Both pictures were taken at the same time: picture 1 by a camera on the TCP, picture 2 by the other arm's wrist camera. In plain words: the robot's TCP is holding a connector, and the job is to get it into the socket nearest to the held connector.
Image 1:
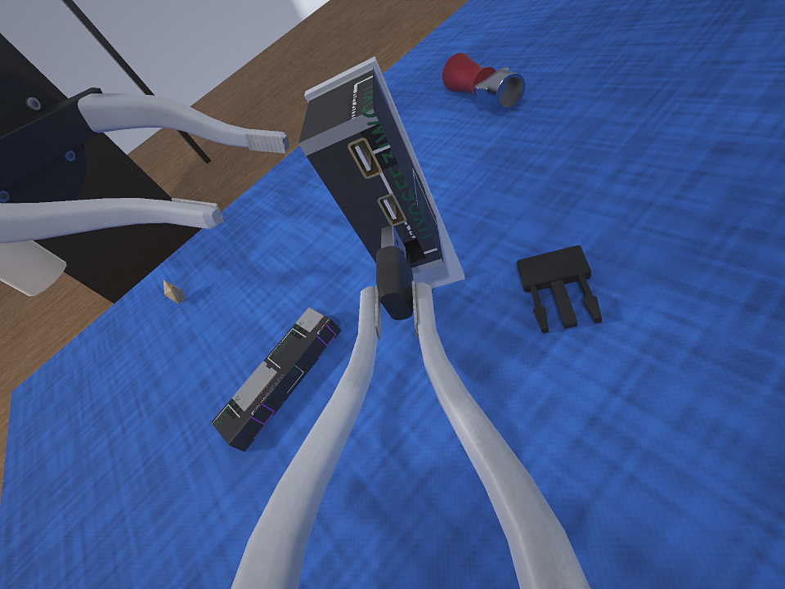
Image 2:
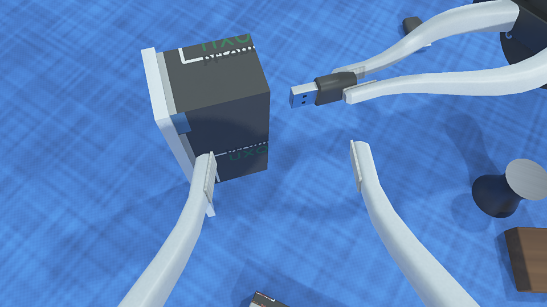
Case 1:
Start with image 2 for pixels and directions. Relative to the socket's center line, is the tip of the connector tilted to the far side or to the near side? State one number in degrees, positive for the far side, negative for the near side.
0
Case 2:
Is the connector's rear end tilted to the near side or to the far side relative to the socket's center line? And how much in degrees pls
0°
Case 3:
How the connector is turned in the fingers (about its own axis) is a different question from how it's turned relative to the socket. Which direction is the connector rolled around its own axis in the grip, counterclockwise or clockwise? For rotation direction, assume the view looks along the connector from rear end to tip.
Counterclockwise
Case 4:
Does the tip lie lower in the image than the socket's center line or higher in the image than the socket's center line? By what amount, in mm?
0.0 mm
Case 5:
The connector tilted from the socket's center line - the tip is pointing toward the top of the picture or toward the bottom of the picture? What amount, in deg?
0°
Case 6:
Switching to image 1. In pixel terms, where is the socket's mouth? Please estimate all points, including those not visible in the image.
(392, 210)
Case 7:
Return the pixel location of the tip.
(393, 238)
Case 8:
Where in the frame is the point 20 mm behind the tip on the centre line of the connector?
(395, 280)
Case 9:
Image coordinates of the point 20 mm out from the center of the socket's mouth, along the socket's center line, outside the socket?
(394, 246)
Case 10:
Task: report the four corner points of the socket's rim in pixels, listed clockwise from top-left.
(379, 200), (391, 195), (404, 220), (392, 224)
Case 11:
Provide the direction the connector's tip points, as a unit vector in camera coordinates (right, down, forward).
[-0.02, -0.76, 0.65]
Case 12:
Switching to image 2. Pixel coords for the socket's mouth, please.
(257, 106)
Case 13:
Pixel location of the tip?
(290, 98)
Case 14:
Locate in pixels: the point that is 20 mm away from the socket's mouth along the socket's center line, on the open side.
(298, 96)
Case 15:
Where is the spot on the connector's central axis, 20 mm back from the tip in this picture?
(331, 88)
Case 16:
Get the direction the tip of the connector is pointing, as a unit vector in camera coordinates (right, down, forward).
[-0.96, 0.25, -0.14]
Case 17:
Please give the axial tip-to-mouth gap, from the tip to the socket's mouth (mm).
16.1 mm
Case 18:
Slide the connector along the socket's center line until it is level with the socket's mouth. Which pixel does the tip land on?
(257, 106)
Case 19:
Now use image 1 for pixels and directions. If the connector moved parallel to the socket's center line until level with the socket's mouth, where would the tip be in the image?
(392, 210)
